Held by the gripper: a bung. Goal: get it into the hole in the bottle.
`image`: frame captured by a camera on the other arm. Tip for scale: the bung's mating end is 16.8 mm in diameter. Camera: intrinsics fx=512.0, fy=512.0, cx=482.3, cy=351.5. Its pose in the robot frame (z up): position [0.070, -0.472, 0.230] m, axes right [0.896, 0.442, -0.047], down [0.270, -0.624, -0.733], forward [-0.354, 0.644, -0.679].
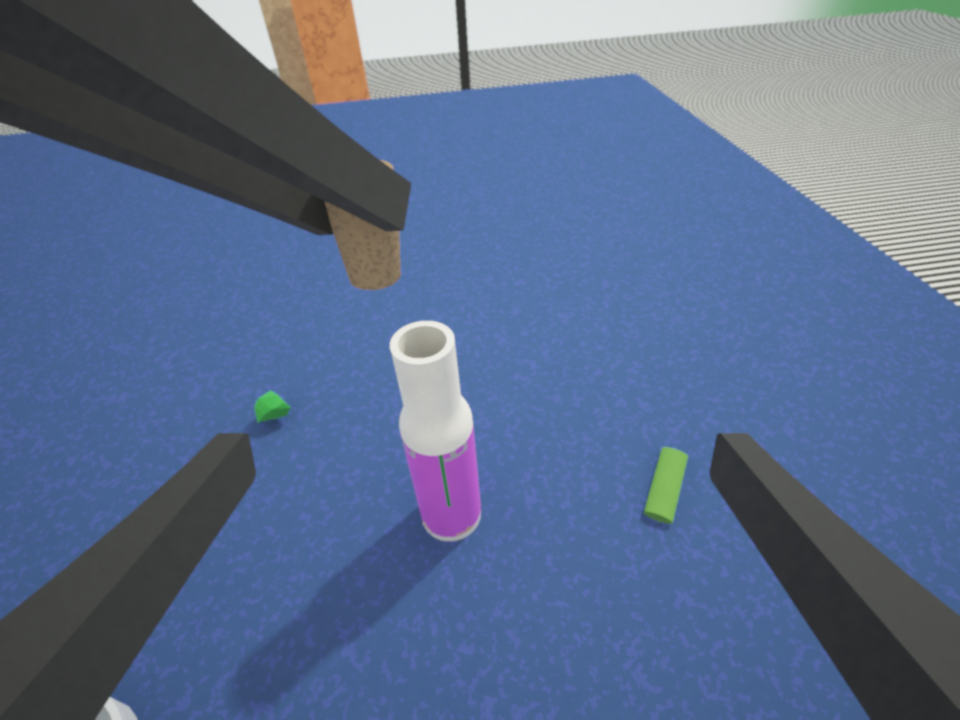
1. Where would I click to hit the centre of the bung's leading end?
(375, 276)

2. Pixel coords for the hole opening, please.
(422, 341)

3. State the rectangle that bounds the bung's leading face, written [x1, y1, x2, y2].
[349, 263, 400, 290]

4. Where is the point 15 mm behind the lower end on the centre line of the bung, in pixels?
(365, 225)

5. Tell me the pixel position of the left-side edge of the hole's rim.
(397, 346)

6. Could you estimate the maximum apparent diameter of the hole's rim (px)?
50 px

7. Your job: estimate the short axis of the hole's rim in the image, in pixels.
32 px

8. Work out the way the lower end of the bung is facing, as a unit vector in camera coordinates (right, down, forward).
[0.03, 0.77, 0.64]

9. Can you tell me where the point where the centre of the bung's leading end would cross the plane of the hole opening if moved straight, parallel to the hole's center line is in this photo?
(396, 371)

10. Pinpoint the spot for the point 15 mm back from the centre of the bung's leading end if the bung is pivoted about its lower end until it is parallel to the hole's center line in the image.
(364, 227)

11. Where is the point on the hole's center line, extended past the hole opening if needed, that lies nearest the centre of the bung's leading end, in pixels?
(406, 247)

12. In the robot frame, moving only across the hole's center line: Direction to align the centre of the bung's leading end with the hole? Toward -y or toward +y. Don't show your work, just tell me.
+y

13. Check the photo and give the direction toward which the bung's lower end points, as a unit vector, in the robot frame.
[0.00, -0.06, -1.00]

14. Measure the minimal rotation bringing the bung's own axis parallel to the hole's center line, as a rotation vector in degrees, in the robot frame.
[3, 0, 0]

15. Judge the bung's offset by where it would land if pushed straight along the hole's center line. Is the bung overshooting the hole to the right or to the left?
left

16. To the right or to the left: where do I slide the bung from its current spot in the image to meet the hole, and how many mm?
To the right, 10.1 mm

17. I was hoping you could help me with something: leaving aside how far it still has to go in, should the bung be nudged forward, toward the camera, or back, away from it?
back

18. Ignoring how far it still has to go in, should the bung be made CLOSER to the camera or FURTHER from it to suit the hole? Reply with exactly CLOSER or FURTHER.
FURTHER
